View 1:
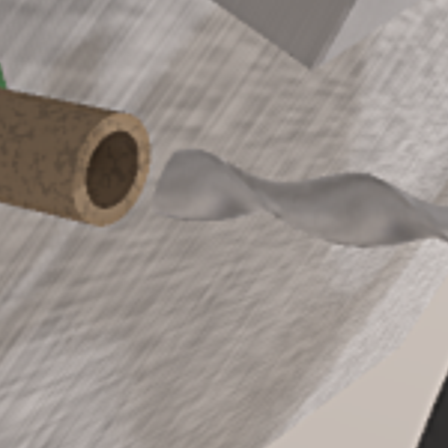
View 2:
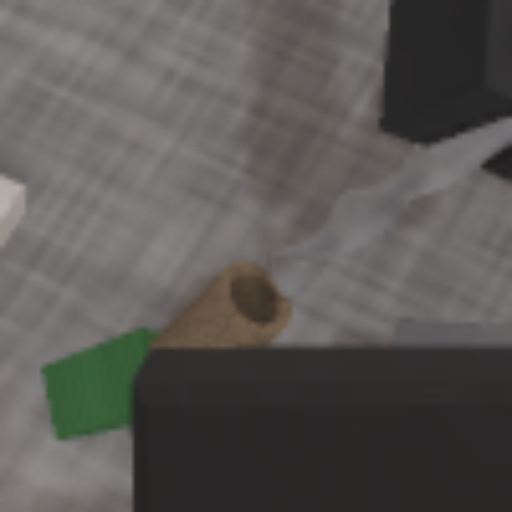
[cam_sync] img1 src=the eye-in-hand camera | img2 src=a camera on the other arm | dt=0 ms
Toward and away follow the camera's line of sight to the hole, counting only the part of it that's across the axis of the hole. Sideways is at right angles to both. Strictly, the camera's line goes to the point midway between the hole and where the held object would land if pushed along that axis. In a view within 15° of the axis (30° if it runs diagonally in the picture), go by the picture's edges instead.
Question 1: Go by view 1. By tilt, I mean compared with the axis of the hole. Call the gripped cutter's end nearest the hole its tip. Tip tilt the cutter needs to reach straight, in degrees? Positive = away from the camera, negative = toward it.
+8.3°

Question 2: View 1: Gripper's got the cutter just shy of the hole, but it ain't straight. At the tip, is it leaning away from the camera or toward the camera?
Toward

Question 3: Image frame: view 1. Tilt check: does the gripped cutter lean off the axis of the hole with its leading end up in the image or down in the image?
Down

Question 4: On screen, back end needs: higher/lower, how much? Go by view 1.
Lower, 3.4°
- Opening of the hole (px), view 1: (113, 169)
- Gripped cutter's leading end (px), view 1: (166, 180)
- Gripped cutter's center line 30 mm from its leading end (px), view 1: (425, 219)
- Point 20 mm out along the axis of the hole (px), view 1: (262, 202)
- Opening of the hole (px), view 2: (255, 298)
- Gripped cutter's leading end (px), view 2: (280, 275)
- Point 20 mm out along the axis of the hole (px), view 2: (332, 224)
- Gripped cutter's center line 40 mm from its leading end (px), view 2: (447, 150)
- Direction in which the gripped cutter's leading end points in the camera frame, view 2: [-0.51, 0.35, 0.78]
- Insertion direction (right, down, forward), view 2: [-0.53, 0.48, 0.70]
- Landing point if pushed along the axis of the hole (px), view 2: (254, 300)
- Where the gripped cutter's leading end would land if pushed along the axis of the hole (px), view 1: (115, 169)
